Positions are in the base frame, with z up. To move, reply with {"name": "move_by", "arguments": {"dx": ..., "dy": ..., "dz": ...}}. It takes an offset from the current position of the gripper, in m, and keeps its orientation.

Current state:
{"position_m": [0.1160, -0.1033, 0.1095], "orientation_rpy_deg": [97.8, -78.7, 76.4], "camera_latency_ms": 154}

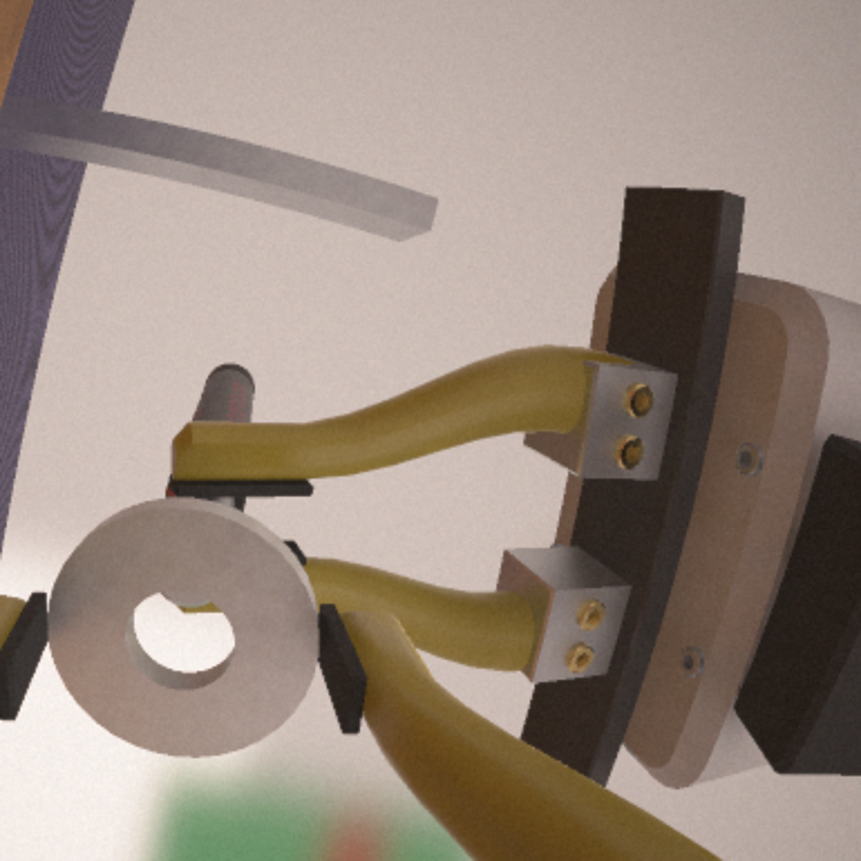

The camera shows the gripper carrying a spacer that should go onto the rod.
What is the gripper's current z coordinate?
0.1095
